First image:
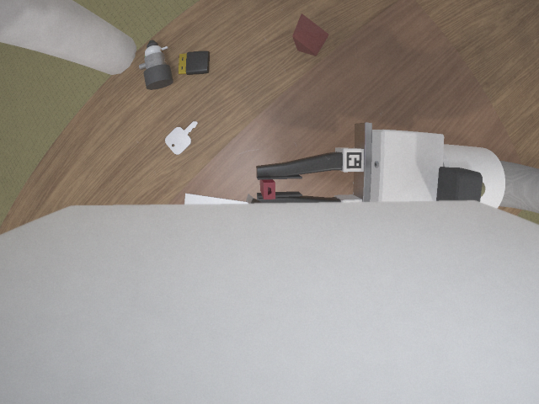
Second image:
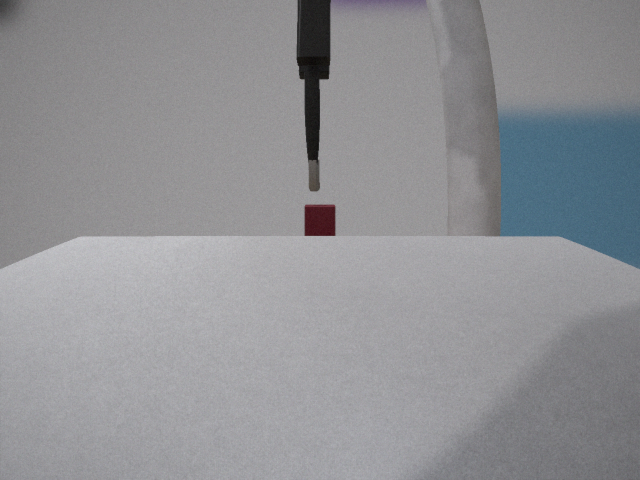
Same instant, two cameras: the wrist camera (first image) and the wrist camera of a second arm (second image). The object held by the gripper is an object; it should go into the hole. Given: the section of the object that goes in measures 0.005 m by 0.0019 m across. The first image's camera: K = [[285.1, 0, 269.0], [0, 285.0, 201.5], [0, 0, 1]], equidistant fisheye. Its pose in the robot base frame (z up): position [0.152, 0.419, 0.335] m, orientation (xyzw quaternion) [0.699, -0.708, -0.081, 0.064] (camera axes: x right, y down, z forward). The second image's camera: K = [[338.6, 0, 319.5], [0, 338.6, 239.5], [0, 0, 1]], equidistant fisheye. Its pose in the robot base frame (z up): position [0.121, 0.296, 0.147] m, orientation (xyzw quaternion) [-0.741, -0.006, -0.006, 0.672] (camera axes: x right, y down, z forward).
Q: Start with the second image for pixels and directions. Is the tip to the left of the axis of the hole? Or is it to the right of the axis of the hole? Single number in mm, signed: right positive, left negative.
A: -3
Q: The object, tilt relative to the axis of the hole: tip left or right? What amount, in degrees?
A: right, 1°
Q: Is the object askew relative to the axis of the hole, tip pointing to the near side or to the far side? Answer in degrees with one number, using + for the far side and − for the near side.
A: 11
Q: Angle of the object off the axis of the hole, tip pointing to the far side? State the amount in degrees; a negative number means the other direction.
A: 11
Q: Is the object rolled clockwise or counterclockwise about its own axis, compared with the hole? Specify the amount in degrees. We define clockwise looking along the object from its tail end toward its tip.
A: Can't tell exactly from this view: somewhere between 37° clockwise and 6° clockwise. A closer look or another angle would help.
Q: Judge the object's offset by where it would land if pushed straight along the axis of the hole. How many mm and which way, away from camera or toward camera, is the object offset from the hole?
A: 14 mm away from the camera.
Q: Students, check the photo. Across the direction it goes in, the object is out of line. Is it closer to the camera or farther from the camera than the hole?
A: Farther
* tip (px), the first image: [248, 197]
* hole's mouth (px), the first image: [269, 190]
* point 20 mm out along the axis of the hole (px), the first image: [272, 197]
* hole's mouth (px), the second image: [319, 205]
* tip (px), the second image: [313, 191]
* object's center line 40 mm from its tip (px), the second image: [312, 94]
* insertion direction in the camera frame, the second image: [0.00, 0.98, 0.22]
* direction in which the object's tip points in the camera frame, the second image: [0.01, 0.92, 0.40]
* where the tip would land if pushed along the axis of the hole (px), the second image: [313, 201]
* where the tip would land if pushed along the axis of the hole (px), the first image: [247, 195]
